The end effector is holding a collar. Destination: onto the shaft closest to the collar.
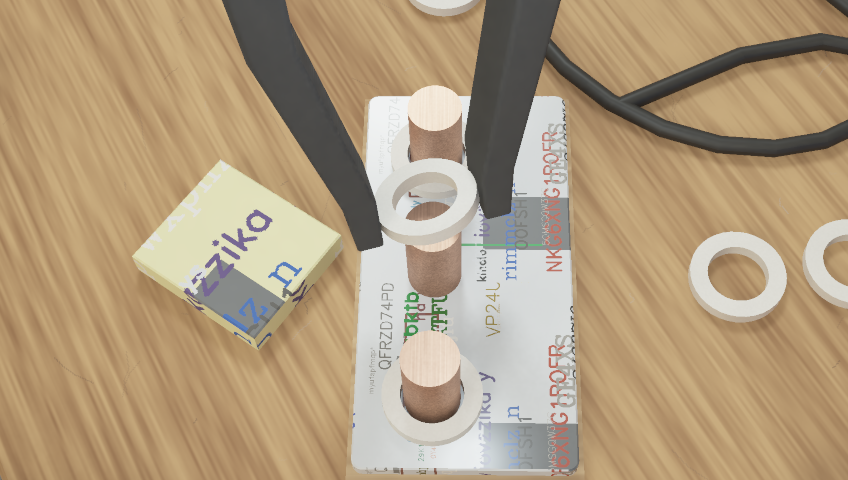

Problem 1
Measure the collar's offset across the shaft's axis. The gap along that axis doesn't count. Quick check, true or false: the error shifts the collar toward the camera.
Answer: False

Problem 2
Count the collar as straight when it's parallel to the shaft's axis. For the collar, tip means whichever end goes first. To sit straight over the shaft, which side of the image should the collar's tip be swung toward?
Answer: Left

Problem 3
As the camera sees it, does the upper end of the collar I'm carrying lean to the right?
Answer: No

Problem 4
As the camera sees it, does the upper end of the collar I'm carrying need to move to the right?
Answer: Yes

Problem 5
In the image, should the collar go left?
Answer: No

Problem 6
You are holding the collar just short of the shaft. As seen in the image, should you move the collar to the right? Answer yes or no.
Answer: Yes

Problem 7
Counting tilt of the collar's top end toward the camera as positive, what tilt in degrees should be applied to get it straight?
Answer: 14.3°

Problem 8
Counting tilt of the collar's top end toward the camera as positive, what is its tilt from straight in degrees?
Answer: -14.3°

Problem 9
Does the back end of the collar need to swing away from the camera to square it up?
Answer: No
